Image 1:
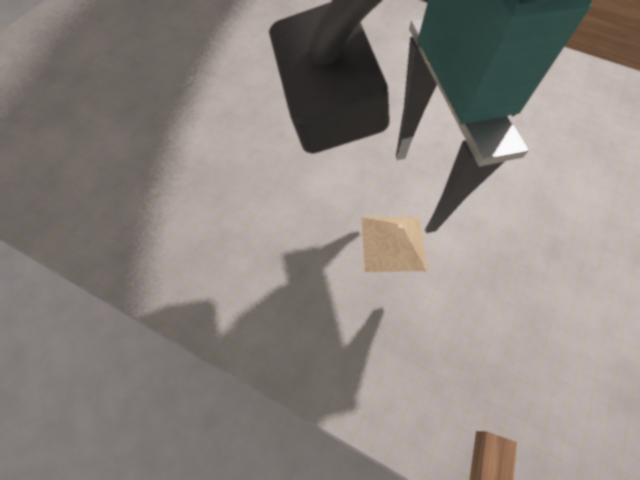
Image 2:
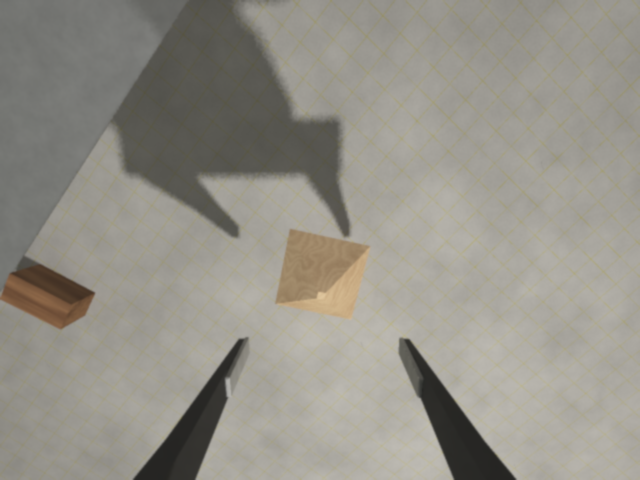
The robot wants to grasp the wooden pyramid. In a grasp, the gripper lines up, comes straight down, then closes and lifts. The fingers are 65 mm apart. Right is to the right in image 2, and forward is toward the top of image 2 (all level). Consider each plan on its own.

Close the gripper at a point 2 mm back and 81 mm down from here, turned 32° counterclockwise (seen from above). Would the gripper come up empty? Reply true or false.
true

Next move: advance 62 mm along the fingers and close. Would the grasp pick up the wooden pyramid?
No

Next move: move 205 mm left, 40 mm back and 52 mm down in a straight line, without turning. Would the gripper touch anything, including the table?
No.

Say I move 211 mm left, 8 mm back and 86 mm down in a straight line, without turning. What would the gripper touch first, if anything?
The block
